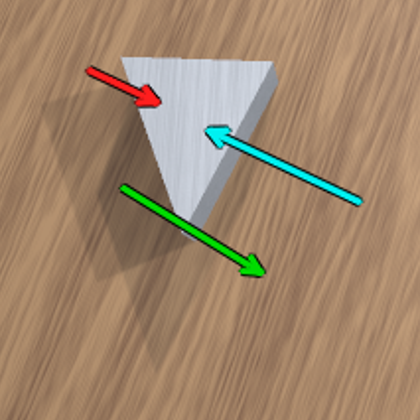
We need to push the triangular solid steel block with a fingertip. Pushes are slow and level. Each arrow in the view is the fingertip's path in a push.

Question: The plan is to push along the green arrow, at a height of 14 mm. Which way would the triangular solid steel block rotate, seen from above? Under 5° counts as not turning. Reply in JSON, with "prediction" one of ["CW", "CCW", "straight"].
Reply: {"prediction": "CCW"}
